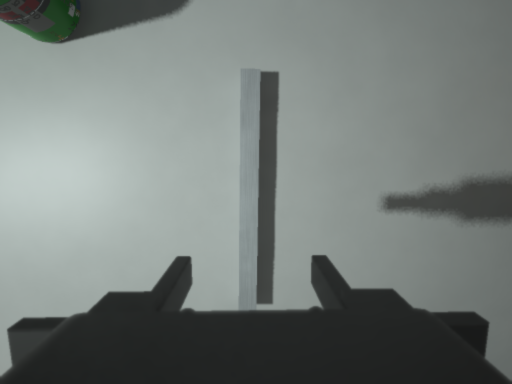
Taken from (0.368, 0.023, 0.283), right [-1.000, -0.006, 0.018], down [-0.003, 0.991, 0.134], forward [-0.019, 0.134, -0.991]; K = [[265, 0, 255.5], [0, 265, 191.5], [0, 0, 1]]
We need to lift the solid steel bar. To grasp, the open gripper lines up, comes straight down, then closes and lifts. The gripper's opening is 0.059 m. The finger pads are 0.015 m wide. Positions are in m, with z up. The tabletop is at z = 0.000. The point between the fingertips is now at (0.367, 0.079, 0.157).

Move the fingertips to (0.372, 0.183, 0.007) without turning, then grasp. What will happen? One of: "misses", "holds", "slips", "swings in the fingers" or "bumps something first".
swings in the fingers
